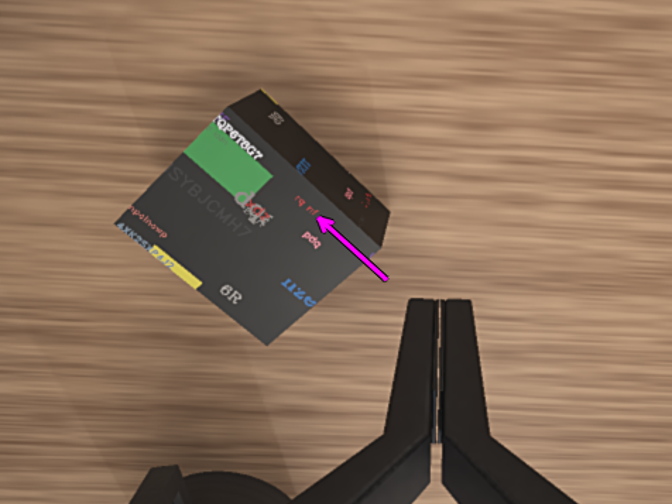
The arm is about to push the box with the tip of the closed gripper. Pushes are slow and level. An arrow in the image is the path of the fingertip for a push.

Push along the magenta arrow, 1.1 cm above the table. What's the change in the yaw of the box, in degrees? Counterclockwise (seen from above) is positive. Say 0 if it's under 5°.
16
